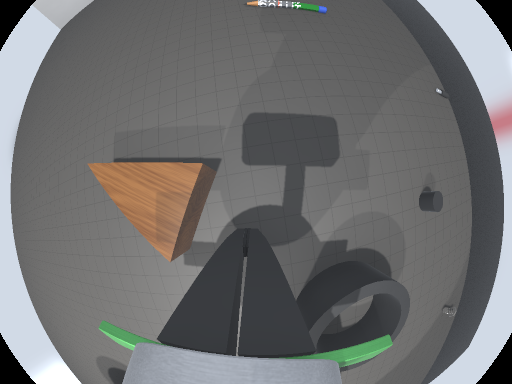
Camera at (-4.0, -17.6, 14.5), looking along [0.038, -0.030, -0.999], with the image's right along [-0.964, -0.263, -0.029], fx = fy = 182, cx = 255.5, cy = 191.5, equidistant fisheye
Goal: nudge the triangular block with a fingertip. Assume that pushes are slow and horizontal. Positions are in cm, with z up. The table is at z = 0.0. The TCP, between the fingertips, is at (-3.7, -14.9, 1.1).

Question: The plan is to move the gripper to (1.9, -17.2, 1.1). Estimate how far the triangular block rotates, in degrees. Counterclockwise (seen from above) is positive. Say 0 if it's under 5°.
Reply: 10

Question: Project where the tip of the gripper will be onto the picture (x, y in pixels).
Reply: (188, 184)

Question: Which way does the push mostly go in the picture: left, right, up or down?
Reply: left

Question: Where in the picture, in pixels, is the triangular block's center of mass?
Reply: (153, 194)

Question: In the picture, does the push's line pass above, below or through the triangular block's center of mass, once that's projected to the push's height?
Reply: Above it

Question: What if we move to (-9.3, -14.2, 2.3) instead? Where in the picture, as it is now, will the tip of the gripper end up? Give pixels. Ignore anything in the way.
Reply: (320, 263)
